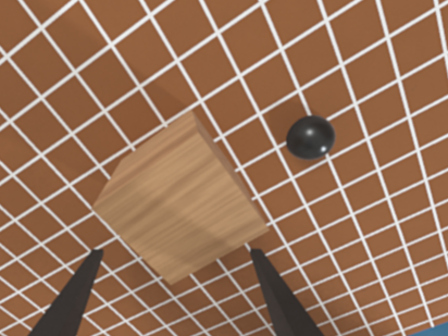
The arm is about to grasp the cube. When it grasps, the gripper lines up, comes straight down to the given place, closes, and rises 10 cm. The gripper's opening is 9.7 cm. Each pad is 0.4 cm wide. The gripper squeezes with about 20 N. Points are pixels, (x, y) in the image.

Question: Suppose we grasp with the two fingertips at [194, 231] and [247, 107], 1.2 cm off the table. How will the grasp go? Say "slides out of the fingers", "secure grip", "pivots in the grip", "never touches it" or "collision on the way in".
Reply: slides out of the fingers
